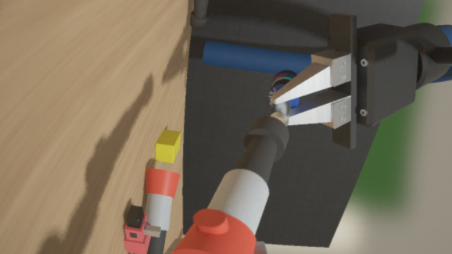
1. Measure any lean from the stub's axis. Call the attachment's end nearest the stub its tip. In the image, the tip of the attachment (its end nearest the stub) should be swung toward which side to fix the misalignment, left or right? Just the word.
left
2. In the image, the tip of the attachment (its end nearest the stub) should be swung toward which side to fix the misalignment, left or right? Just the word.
left
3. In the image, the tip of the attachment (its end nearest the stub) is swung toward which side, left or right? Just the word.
right
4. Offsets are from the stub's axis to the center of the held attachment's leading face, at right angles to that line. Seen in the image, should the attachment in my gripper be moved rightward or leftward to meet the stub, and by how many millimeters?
Rightward, 3 mm
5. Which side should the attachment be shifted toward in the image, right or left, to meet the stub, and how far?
Right, 3 mm
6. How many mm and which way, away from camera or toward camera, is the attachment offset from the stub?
7 mm toward the camera.
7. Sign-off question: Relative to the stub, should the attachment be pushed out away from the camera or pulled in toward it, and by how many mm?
Out away from the camera, 7 mm
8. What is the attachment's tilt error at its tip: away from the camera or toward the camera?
The tip is off by 6.3° toward the camera.
